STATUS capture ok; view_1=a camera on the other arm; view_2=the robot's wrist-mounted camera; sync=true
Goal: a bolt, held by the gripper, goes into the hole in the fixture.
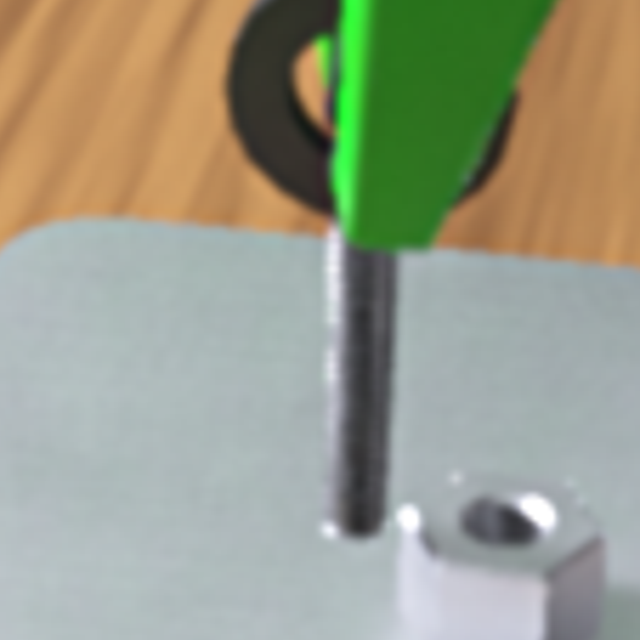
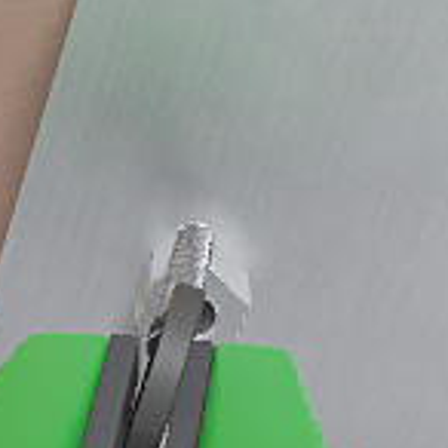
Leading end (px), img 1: [354, 523]
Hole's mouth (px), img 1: [505, 520]
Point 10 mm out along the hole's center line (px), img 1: [513, 380]
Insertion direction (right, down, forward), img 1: [-0.01, 0.81, 0.58]
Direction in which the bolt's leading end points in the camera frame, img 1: [-0.02, 0.75, 0.66]
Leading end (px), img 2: [195, 239]
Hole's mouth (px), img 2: [192, 317]
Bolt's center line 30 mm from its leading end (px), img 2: [161, 378]
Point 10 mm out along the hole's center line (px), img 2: [192, 362]
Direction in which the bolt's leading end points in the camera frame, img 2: [-0.09, -0.32, 0.94]
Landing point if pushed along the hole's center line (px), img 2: [195, 237]
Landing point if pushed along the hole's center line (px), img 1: [354, 527]
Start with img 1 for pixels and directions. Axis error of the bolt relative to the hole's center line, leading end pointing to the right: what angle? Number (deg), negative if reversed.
-1
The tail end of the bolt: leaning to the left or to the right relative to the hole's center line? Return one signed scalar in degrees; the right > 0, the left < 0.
1
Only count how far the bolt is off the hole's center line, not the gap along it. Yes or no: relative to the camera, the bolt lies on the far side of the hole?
No
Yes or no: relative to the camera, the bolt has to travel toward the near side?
No
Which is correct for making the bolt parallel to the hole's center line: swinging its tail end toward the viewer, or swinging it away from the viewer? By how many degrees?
Away, 5°
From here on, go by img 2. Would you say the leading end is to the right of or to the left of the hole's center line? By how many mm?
Right, 0.3 mm
